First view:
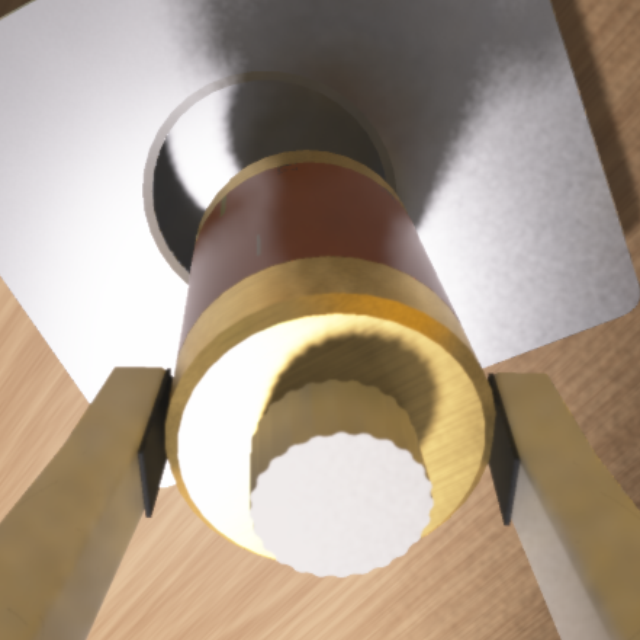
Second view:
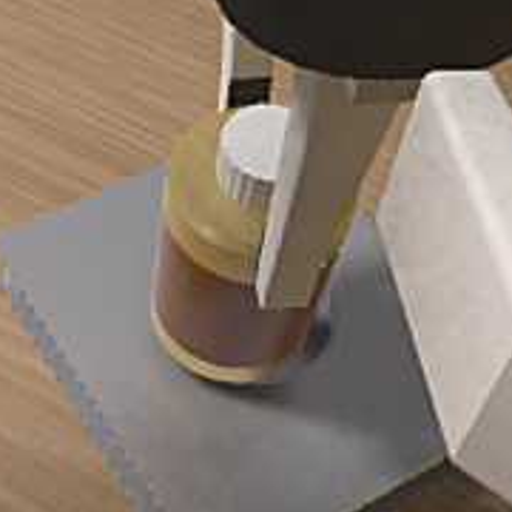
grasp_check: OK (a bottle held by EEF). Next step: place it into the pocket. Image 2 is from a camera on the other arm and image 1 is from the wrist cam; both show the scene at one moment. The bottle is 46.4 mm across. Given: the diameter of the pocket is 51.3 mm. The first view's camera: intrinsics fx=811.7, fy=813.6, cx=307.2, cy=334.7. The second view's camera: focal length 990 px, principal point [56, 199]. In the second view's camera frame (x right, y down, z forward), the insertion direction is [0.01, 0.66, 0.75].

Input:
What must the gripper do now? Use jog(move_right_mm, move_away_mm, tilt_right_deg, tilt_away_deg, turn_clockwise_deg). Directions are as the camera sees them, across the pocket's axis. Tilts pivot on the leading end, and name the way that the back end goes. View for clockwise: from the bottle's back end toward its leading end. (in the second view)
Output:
jog(5.4, 10.5, -1, 5, 0)

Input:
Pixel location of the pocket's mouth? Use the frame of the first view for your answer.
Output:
[269, 202]

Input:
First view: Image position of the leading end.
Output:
[304, 255]

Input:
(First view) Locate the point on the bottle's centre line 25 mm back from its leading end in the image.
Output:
[312, 308]

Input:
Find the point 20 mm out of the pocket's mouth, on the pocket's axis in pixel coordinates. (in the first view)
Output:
[261, 236]

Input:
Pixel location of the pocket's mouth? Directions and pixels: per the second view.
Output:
[248, 306]

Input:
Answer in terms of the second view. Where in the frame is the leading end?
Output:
[228, 313]

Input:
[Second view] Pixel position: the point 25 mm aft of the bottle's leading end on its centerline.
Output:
[239, 269]

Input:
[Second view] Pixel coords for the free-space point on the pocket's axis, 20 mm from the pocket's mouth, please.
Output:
[257, 267]

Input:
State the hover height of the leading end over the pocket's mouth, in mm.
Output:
8.6

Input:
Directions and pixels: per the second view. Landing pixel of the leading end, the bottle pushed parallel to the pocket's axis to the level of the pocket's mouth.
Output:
[225, 329]

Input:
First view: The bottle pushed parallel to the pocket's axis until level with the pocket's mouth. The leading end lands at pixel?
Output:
[306, 240]
